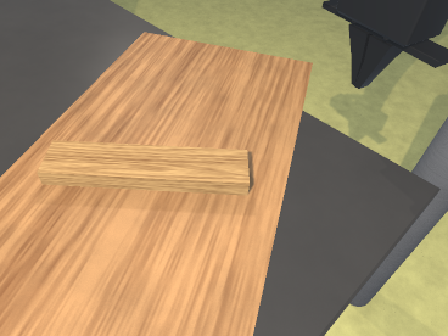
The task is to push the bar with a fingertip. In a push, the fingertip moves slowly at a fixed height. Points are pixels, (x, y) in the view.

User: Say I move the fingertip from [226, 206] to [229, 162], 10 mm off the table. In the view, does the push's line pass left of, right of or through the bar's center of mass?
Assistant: Right of it

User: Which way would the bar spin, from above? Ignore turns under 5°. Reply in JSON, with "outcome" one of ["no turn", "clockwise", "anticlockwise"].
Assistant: {"outcome": "anticlockwise"}
